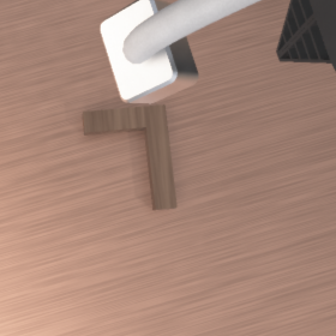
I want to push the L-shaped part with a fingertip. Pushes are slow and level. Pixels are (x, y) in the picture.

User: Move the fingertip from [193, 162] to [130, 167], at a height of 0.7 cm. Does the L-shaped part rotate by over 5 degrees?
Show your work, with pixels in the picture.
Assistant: In the picture, it goes mostly left.
The center of mass is at [142, 144].
The push's line passes below the center of mass.
Pushing left, below the center of mass, turns it clockwise.
Answer: Yes.
